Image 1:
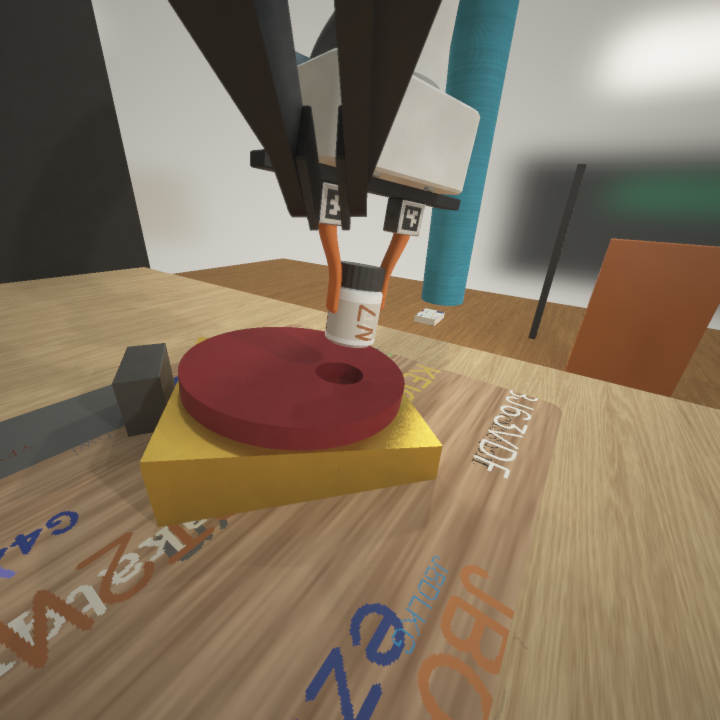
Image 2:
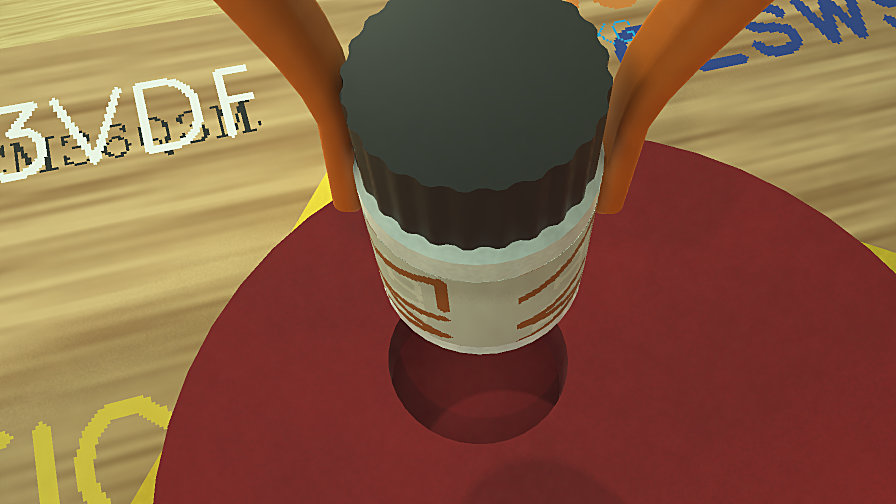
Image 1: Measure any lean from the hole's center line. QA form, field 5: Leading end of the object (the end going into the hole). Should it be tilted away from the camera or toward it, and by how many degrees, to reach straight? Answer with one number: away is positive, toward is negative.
4.5°
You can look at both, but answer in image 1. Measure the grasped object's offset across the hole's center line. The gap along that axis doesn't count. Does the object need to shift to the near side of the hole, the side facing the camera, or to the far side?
far
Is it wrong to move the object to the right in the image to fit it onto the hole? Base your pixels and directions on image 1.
Yes
